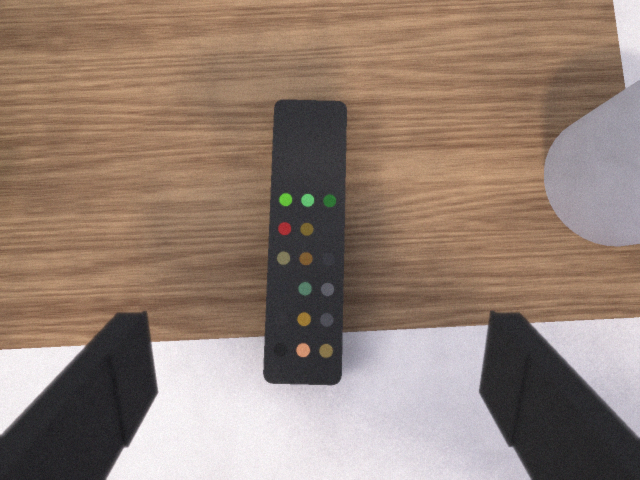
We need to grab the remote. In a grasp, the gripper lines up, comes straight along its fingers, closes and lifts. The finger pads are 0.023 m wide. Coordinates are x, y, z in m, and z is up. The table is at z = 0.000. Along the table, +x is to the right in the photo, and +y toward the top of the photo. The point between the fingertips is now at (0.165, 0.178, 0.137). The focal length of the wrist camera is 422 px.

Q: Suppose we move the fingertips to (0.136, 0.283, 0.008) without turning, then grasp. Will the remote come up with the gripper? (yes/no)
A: no

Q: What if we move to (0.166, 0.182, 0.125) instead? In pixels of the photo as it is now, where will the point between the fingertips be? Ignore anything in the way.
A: (321, 329)

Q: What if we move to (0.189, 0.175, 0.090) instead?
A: (386, 341)

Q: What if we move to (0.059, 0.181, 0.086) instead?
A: (28, 323)
